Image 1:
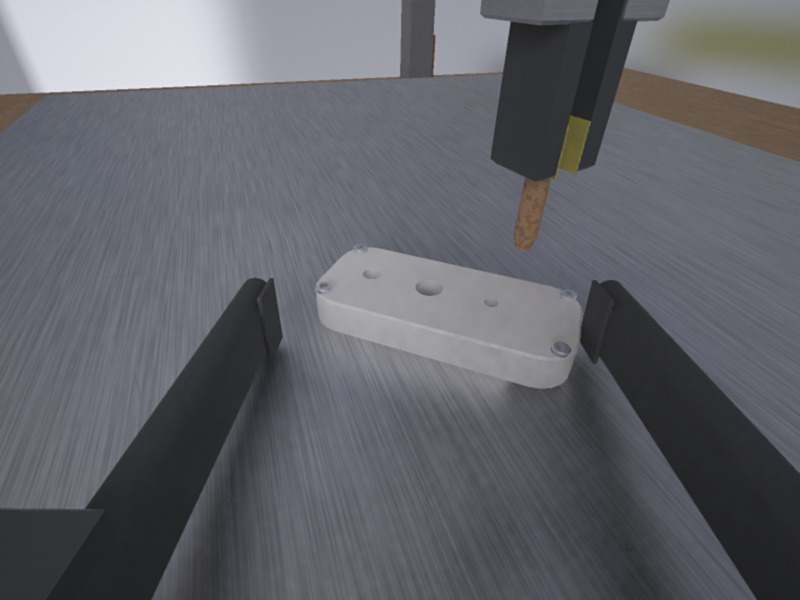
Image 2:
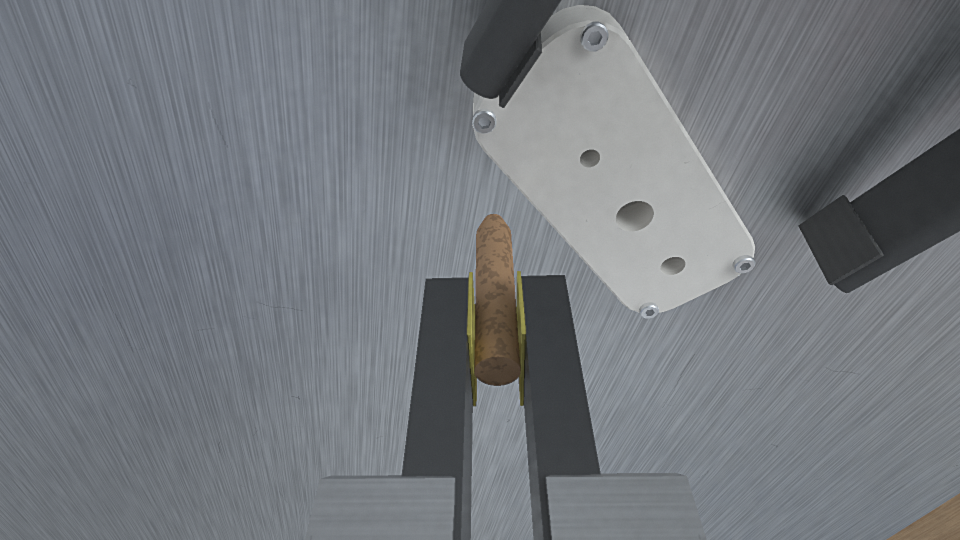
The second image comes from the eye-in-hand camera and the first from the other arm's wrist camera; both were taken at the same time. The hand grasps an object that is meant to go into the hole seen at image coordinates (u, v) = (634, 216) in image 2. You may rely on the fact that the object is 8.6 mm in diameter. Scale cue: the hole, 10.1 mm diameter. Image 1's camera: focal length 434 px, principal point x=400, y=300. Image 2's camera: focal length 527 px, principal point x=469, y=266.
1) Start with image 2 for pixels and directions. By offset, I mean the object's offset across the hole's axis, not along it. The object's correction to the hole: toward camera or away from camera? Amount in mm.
Away from camera, 14.6 mm.
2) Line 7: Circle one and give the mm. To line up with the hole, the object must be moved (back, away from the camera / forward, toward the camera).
Back, away from the camera, 14.6 mm
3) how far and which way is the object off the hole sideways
35.9 mm left
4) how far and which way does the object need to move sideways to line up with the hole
35.9 mm right
